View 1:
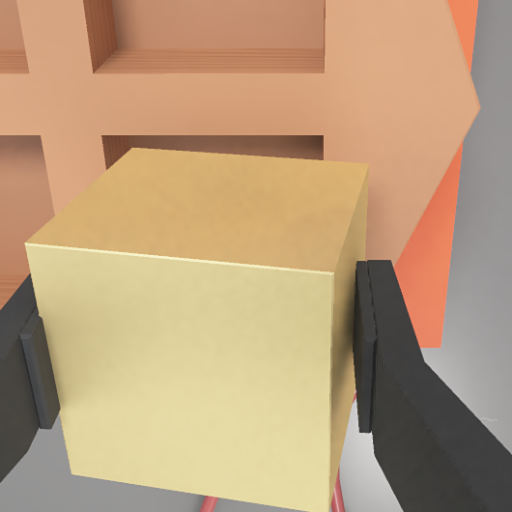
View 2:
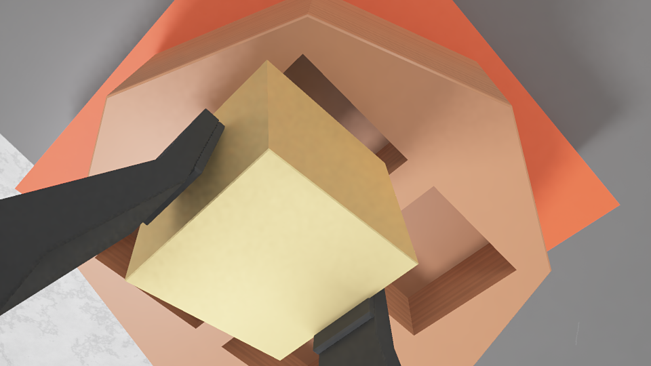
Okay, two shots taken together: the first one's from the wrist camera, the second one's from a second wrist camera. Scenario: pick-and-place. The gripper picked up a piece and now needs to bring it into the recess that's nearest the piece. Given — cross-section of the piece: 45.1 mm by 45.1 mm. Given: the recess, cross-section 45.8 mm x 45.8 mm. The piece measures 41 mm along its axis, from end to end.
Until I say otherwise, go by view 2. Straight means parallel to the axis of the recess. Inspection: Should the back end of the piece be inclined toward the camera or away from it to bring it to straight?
The back end should be inclined 5.9° toward the camera.

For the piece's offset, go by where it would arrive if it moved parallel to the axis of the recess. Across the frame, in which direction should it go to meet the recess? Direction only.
right

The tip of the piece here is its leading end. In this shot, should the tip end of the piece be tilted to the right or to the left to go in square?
It should be tilted to the right.

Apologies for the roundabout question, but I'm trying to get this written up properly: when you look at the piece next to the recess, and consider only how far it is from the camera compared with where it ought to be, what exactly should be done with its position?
Move it farther from the camera

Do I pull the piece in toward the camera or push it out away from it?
Push it out away from the camera, 3.0 mm.

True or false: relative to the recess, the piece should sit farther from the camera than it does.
True
